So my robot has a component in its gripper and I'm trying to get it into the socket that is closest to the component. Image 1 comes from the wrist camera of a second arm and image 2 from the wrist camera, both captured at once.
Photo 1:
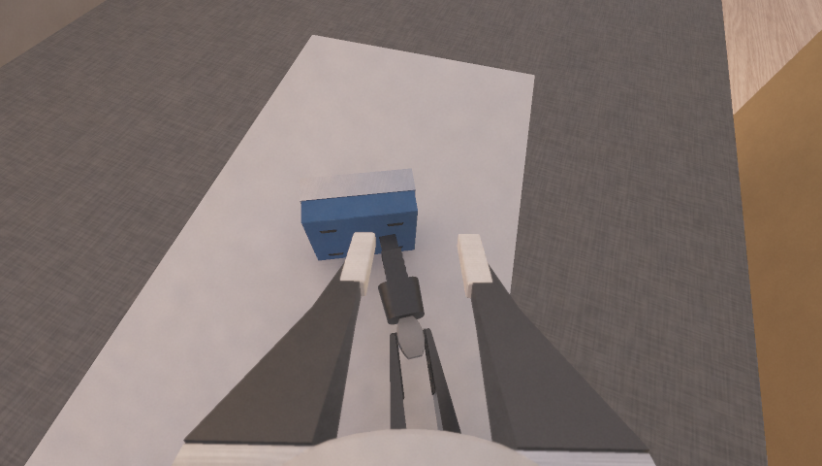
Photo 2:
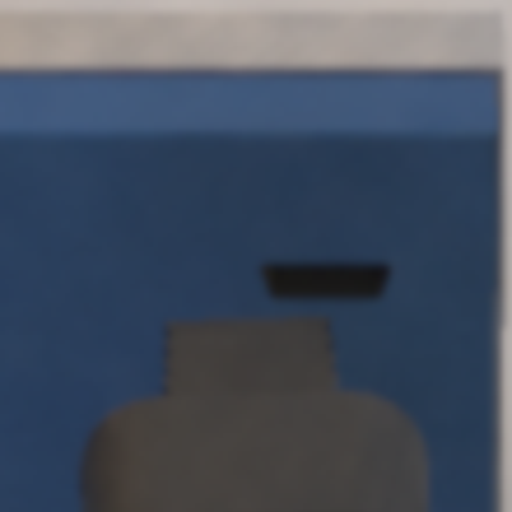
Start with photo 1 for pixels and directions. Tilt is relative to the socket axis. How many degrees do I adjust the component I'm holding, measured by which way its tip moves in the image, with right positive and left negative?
5.0°
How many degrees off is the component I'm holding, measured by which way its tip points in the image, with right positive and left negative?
-5.0°
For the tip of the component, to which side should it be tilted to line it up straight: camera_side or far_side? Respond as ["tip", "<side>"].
["tip", "camera_side"]
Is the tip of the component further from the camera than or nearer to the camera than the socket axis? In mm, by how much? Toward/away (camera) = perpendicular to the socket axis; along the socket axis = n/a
further, 2 mm
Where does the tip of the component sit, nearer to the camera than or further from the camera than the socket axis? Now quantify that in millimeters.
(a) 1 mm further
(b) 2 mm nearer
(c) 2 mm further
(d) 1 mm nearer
c
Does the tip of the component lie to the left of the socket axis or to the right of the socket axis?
left
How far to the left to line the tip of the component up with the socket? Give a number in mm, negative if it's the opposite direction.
-6
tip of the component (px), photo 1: [387, 236]
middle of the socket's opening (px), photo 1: [395, 224]
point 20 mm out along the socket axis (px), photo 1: [399, 251]
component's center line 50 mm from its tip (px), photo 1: [404, 308]
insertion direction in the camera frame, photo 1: [-0.14, -0.86, 0.49]
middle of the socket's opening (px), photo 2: [325, 282]
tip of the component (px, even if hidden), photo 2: [247, 337]
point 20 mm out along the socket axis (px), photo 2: [314, 373]
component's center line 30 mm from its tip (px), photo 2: [253, 465]
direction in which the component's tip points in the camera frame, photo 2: [-0.08, -0.38, 0.92]
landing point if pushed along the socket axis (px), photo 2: [253, 307]
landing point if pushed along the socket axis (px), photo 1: [386, 227]
